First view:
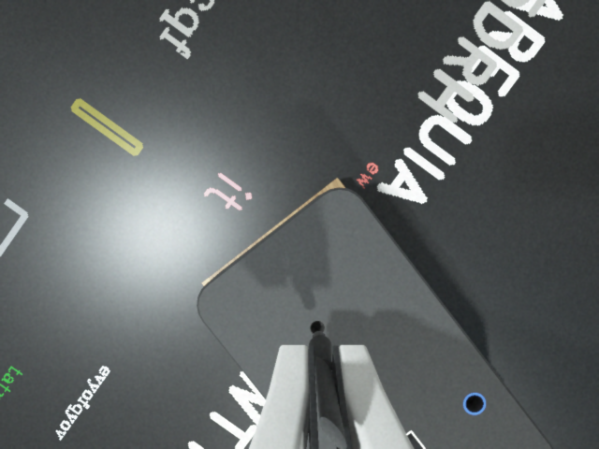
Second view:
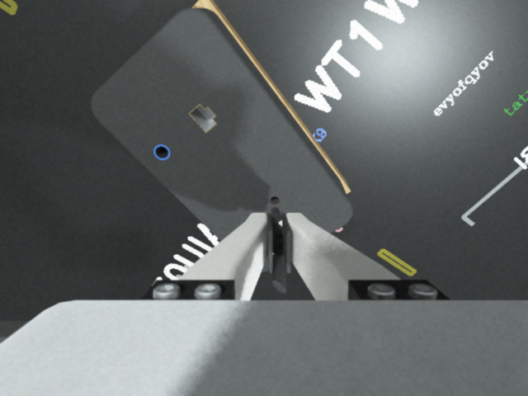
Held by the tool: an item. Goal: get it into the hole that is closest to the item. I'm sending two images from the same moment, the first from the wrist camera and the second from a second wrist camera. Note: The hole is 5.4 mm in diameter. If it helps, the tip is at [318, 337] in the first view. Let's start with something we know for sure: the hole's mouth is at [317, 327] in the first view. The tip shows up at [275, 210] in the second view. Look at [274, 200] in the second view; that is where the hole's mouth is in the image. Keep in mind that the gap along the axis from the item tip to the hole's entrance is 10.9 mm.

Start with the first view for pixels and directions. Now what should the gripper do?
It's lined up and straight, so push it straight in.
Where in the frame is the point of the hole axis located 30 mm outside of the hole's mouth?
[322, 358]
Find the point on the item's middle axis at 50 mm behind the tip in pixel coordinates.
[329, 411]
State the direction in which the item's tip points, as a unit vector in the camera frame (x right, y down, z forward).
[0.00, -0.05, 1.00]
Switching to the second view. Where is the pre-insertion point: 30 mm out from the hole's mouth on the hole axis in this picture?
[276, 230]
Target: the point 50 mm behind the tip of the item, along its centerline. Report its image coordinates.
[278, 272]
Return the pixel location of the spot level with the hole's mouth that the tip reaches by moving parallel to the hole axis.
[274, 200]
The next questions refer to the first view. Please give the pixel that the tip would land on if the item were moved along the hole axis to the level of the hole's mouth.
[317, 327]
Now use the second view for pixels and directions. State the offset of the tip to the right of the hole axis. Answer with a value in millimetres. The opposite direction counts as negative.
0.0
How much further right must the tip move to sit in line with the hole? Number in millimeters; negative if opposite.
0.0
